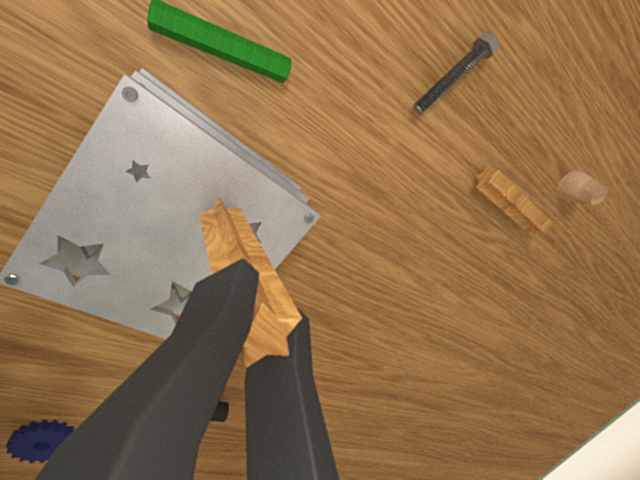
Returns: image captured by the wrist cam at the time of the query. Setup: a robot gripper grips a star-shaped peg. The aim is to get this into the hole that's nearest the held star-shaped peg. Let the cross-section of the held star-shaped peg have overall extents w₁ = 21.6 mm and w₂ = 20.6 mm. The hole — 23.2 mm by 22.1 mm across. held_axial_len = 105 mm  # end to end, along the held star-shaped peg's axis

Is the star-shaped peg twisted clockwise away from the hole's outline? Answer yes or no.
Yes
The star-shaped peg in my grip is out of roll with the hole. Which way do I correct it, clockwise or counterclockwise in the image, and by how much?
Counterclockwise, by 13.8°.
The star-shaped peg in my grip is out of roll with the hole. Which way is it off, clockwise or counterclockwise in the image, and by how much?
Clockwise, by 13.8°.
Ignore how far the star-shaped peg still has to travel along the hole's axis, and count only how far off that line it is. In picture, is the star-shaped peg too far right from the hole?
No
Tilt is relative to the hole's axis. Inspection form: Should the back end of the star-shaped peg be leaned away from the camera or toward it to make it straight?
The back end should be leaned 5.8° away from the camera.
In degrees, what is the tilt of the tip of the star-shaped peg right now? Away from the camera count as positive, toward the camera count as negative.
+5.8°
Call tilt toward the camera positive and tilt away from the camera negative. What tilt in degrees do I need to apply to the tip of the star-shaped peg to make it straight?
+5.8°
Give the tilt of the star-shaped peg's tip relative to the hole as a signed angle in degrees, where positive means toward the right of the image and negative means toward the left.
-5.2°
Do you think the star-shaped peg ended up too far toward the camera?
Yes
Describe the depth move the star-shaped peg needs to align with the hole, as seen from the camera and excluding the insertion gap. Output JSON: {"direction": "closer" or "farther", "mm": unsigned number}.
{"direction": "farther", "mm": 14.5}
